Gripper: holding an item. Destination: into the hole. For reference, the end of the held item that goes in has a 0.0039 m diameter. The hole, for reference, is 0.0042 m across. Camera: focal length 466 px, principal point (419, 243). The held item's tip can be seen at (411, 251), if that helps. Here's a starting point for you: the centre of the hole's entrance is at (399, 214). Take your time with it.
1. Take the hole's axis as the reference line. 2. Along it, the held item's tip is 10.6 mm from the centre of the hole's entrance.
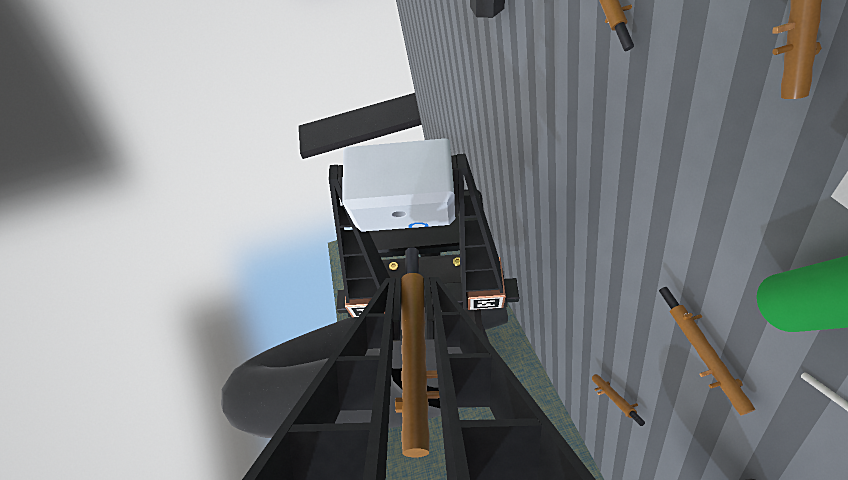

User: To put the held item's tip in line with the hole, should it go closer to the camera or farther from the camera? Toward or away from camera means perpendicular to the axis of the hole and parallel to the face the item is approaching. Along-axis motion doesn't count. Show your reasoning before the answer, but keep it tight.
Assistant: Leading end at (411, 251), hole at (399, 214)
Gap along the axis ≈ 10.6 mm
Pushed straight in, it lands at (410, 218)
Its miss has a component of 4.7 px farther from the camera
Scale that way ≈ 1.38 px/mm
Offset = 4.7 / 1.38 = 3.4 mm
=> closer
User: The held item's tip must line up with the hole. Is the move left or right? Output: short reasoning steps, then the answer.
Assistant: Leading end at (411, 251), hole at (399, 214)
Gap along the axis ≈ 10.6 mm
Pushed straight in, it lands at (410, 218)
Its miss has a component of 11.2 px right
Scale that way ≈ 3.32 px/mm
Offset = 11.2 / 3.32 = 3.4 mm
=> left
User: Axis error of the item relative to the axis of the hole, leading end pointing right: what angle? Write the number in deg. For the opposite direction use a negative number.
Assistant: +1
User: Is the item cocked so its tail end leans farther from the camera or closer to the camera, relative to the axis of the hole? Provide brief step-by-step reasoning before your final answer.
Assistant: If it were straight, the item would be seen about 70° from end-on
It's seen about 49° from end-on
Its tail end leans 70 - 49 = 21° closer to the camera, so its leading end points farther from the camera
=> closer
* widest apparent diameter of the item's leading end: 13 px
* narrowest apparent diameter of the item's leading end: 9 px
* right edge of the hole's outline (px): (406, 214)
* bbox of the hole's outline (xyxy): [392, 211, 406, 217]
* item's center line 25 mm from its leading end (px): (413, 324)
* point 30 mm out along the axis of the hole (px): (402, 313)
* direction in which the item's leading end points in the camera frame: [-0.03, -0.75, 0.67]
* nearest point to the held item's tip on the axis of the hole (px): (400, 247)
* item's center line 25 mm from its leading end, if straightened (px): (415, 336)
